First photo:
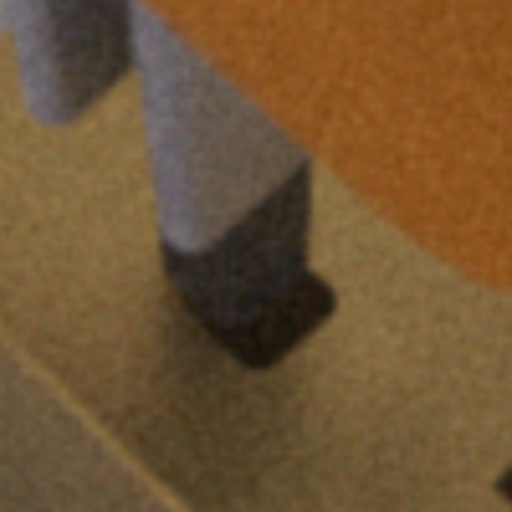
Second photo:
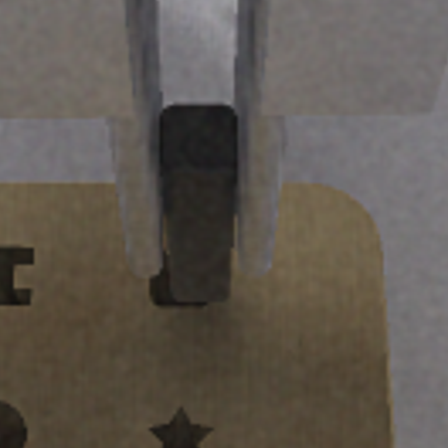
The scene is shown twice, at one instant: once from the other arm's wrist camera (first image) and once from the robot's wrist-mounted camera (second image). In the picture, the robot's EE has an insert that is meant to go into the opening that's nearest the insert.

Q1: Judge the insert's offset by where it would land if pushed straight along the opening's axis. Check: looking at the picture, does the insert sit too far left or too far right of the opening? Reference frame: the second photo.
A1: Too far right
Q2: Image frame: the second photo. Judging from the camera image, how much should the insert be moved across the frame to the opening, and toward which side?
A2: 3 mm toward the left
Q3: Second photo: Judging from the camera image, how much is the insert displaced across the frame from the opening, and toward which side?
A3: 3 mm toward the right
